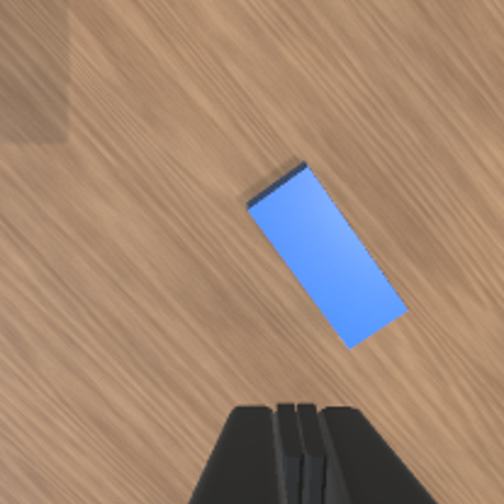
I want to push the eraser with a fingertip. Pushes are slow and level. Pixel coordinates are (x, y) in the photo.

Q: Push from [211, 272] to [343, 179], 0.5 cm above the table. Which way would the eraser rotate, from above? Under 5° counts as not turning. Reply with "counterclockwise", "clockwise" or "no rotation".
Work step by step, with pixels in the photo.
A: In the photo, it goes mostly right.
The center of mass is at [327, 256].
The push's line passes above the center of mass.
Pushing right, above the center of mass, turns it clockwise.
Answer: clockwise
